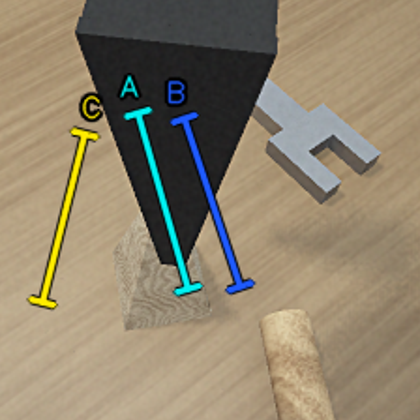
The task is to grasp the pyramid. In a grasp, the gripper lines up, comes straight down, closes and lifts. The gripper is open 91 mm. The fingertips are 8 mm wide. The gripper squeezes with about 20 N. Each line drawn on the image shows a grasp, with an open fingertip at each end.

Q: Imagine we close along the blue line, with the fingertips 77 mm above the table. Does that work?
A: No.
